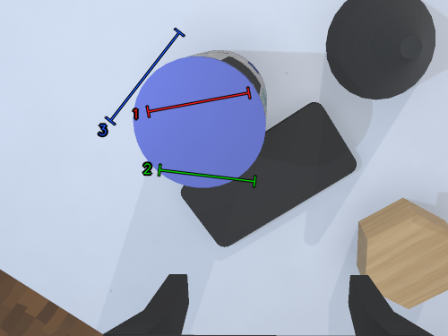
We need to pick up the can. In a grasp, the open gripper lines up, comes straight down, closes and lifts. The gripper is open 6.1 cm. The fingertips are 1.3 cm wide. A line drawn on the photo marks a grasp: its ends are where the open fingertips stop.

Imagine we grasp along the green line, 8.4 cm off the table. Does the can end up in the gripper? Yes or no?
No
